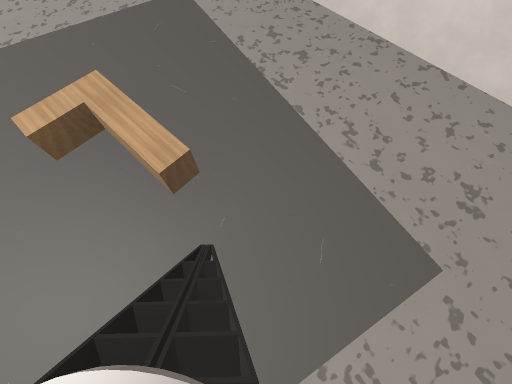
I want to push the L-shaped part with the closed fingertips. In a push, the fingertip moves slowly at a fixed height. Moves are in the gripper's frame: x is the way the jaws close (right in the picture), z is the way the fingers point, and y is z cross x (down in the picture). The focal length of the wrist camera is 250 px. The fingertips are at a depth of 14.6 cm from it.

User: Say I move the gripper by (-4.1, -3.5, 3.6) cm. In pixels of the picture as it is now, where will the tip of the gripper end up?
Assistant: (151, 177)

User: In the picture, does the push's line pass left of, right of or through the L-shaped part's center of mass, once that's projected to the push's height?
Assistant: Through it

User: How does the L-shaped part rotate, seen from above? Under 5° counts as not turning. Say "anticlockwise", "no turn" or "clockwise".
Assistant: no turn
